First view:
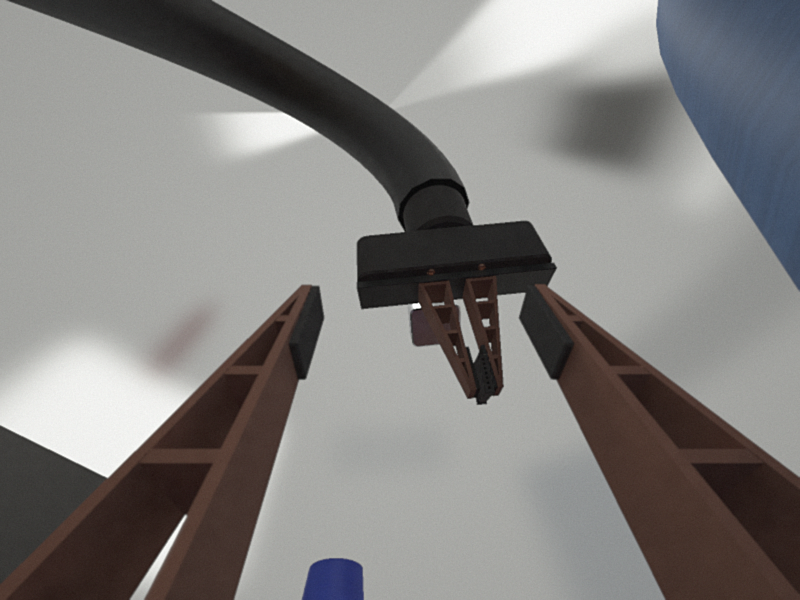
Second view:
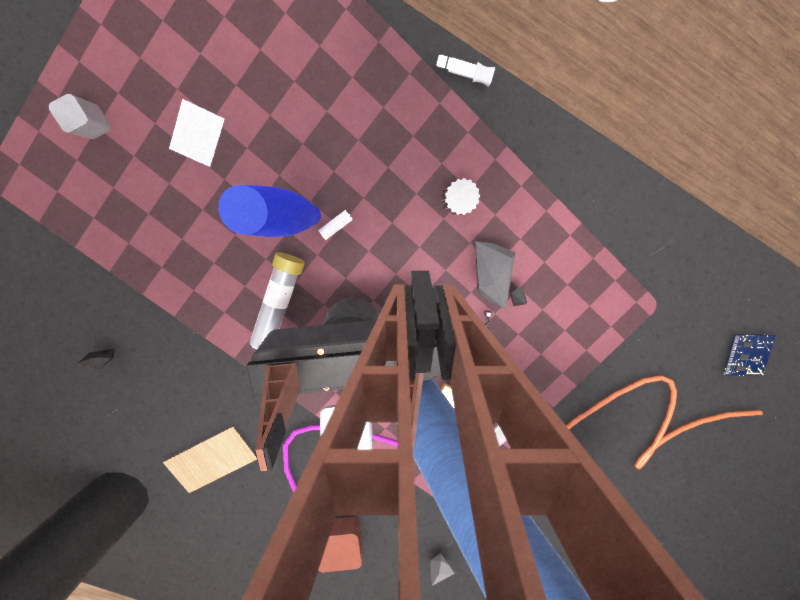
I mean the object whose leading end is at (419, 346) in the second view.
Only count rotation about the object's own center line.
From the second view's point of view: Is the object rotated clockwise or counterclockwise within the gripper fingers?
counterclockwise
